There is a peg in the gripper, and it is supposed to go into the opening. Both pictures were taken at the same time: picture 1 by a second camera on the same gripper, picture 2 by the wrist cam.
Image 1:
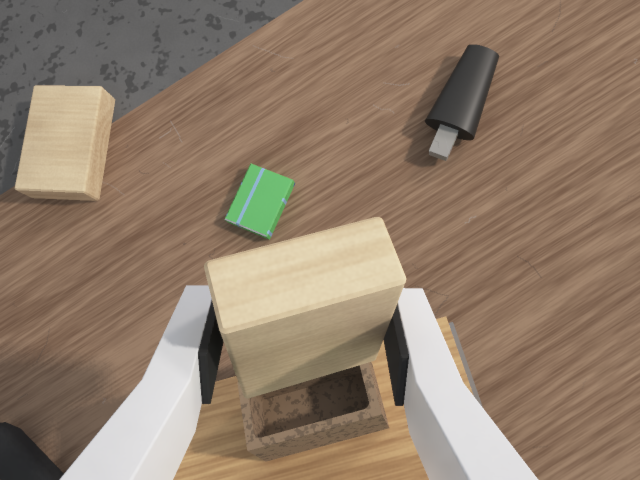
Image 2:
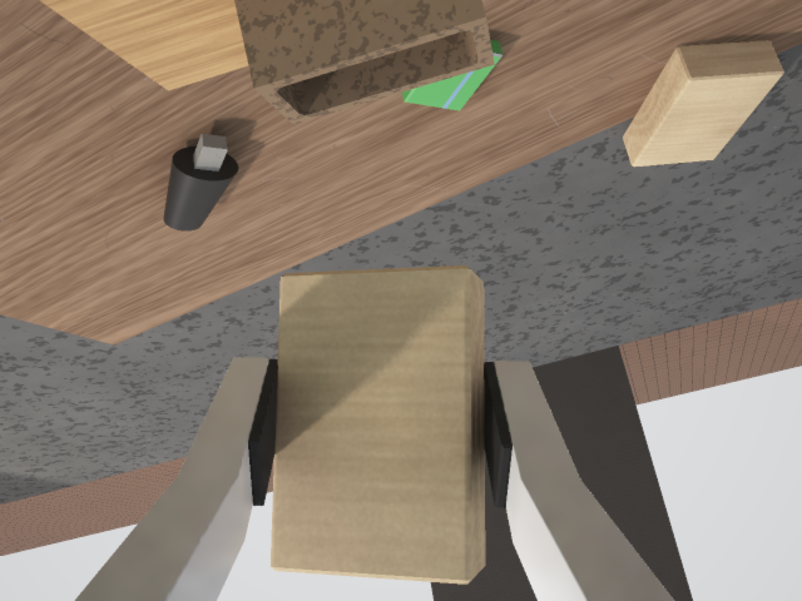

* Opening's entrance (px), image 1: [306, 397]
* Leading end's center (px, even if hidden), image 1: [303, 352]
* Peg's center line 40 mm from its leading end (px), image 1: [304, 286]
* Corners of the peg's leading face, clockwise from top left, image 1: [234, 347], [357, 311], [373, 358], [246, 396]
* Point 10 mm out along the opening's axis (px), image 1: [298, 387]
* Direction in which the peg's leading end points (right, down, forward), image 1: [-0.03, 0.45, 0.89]
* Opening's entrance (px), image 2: [380, 76]
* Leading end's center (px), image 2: [383, 276]
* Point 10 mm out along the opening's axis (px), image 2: [393, 131]
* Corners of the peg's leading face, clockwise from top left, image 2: [283, 273], [466, 265], [480, 278], [311, 285]
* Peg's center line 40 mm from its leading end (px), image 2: [379, 524]
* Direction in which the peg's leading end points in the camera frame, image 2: [0.01, -0.99, 0.15]
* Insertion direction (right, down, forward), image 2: [-0.23, -0.97, 0.11]
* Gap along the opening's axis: 33.3 mm
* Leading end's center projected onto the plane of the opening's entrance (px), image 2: [339, 88]
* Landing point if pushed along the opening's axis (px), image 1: [331, 390]
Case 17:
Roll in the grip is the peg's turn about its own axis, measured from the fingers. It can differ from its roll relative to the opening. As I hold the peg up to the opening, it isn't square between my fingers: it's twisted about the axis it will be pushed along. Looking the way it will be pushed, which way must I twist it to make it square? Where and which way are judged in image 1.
Clockwise
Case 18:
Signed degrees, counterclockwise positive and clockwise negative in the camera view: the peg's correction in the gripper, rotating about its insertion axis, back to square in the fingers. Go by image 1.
-17°
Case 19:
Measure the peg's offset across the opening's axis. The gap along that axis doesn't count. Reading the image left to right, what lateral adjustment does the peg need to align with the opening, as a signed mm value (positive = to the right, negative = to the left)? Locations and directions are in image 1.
-7.1 mm
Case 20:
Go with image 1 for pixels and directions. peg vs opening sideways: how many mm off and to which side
7.1 mm, right
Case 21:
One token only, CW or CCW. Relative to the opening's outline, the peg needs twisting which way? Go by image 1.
CW
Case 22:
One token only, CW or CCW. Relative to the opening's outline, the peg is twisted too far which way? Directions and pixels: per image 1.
CCW
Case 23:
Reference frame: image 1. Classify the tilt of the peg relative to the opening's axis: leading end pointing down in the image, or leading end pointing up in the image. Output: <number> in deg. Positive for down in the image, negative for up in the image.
-2
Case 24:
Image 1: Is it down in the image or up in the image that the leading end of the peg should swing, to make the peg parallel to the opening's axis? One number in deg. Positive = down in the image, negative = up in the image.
2
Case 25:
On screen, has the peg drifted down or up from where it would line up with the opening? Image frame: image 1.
Up
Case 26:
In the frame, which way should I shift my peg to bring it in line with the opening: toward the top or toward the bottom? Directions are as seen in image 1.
bottom
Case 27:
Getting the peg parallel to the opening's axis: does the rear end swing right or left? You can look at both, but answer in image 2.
Right
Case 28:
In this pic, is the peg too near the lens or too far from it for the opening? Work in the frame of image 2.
Too far
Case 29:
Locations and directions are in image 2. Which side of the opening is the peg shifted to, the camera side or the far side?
The far side, 1.1 mm.
